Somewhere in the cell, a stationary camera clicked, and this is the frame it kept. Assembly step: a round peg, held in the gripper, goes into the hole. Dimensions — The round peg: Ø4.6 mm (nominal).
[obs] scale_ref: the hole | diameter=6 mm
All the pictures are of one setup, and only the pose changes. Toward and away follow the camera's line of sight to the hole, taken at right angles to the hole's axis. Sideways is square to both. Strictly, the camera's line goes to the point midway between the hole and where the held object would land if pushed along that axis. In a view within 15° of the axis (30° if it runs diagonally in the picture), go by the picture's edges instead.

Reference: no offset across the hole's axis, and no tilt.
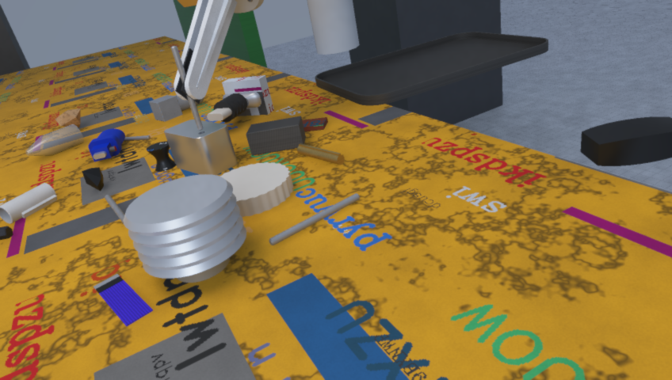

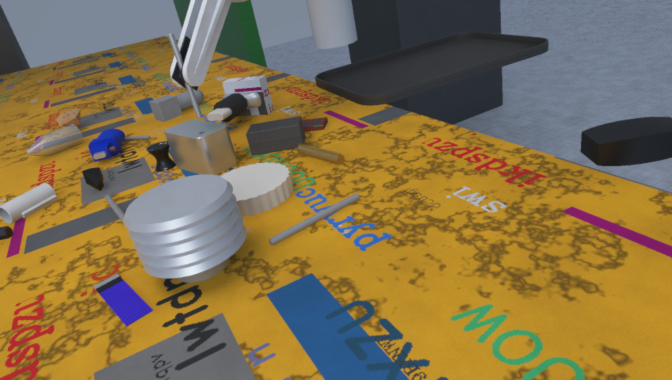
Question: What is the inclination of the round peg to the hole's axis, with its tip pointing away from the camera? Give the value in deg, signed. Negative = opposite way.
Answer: -9

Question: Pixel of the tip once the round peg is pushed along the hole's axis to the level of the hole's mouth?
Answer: [204, 131]

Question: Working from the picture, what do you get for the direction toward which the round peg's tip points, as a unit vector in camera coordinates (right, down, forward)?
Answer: [0.25, 0.92, 0.31]

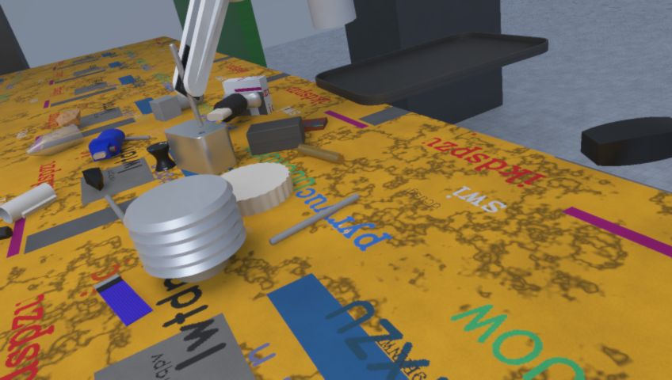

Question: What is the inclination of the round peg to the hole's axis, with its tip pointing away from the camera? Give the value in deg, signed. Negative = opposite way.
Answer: 3

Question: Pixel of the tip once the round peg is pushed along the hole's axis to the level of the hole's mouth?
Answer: [202, 132]

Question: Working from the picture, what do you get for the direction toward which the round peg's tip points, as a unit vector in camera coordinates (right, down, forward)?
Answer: [0.19, 0.85, 0.49]

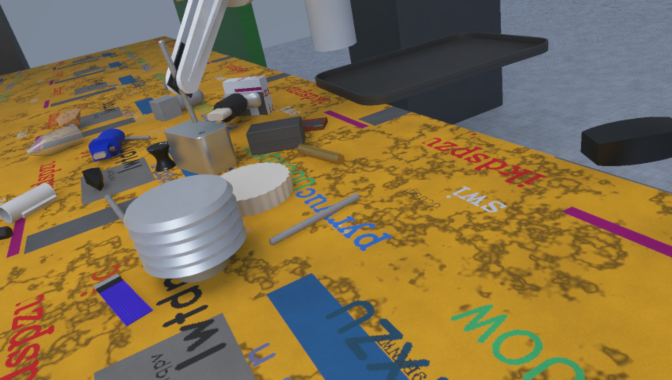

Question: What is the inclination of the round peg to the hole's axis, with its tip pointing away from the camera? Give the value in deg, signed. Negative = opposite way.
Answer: 3

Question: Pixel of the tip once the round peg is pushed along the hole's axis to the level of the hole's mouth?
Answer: [199, 132]

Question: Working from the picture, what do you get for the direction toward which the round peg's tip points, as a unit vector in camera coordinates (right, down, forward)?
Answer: [0.24, 0.83, 0.51]

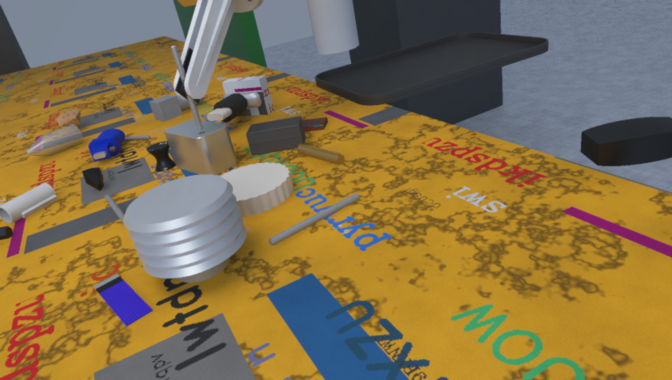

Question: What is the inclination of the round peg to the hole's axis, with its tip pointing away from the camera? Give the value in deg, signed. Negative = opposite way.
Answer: 0

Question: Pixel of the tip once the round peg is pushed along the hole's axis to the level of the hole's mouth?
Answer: [201, 132]

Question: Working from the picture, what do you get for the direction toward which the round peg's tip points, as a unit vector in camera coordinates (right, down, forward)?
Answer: [0.18, 0.88, 0.44]

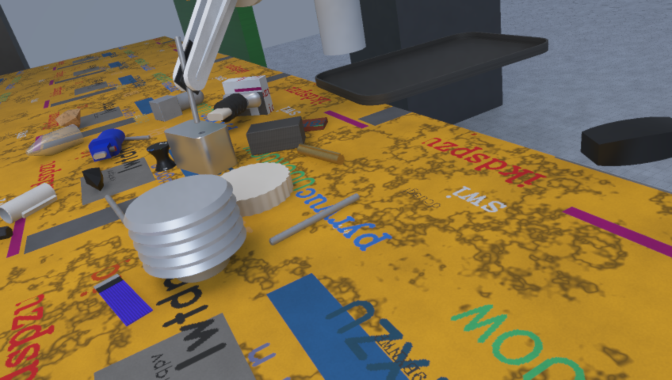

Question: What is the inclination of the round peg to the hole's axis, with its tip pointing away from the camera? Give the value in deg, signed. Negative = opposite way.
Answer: -8

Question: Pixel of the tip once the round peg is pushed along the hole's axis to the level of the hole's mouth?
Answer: [200, 133]

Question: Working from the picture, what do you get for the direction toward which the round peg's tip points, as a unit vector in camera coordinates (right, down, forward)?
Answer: [0.14, 0.94, 0.30]

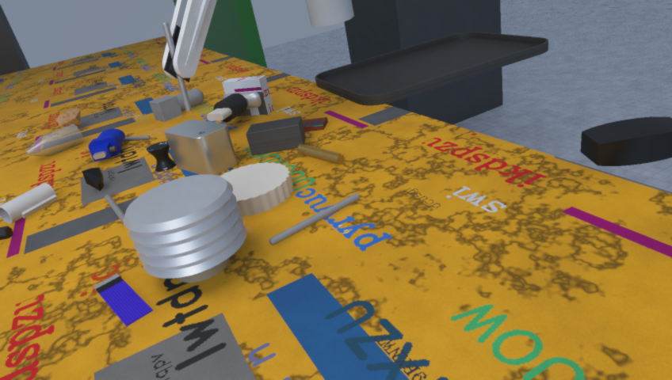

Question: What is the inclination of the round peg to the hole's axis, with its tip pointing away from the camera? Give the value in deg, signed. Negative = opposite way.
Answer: -3

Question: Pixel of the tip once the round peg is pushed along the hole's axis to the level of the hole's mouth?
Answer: [196, 134]

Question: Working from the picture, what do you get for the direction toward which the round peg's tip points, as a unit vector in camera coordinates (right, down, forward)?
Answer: [0.15, 0.91, 0.38]

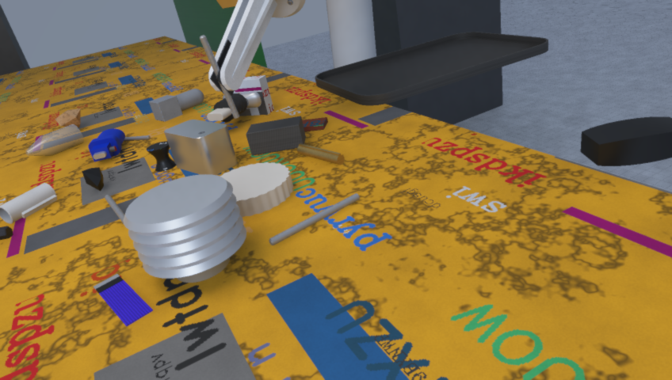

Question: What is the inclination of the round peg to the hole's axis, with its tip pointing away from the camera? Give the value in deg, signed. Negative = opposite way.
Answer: 8

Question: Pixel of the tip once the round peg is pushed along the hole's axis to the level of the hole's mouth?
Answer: [240, 127]

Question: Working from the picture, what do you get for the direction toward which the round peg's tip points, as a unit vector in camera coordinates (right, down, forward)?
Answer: [0.25, 0.78, 0.58]
